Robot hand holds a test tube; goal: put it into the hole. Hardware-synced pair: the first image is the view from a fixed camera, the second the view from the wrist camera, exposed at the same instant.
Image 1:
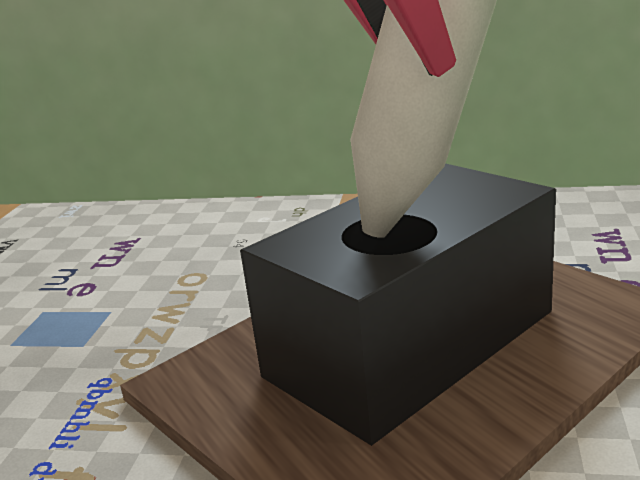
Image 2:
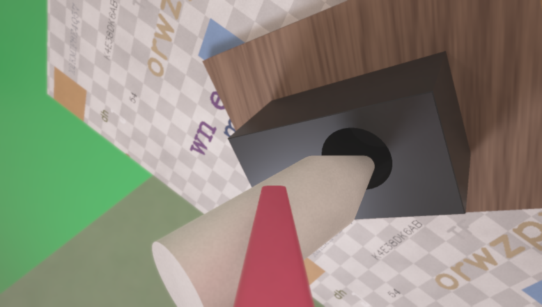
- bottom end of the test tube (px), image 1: [373, 233]
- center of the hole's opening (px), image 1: [389, 233]
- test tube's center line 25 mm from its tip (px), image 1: [396, 154]
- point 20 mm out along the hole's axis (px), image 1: [384, 172]
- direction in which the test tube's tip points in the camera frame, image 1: [-0.25, 0.92, 0.30]
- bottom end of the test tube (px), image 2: [366, 164]
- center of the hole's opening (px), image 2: [355, 160]
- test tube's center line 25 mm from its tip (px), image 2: [325, 191]
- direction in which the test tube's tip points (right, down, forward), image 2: [0.74, -0.38, 0.56]
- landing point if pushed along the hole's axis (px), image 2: [367, 162]
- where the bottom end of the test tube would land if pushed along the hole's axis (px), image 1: [374, 237]
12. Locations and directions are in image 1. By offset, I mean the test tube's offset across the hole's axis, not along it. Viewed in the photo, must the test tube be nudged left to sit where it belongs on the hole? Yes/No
No
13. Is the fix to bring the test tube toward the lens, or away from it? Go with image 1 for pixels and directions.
Away from the lens, 2.0 mm.
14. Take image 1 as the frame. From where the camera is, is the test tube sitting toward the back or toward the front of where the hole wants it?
front
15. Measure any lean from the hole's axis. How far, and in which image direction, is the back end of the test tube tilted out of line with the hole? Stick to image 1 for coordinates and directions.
20° to the right
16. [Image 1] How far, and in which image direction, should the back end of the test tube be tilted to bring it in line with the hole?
20° to the left
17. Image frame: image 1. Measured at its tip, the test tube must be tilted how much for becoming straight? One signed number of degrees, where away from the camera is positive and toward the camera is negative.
+8°
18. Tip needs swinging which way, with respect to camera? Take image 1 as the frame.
Away from the camera.
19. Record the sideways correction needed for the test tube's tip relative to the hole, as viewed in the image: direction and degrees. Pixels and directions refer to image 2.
Left, 20°
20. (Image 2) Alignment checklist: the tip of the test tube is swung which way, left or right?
right
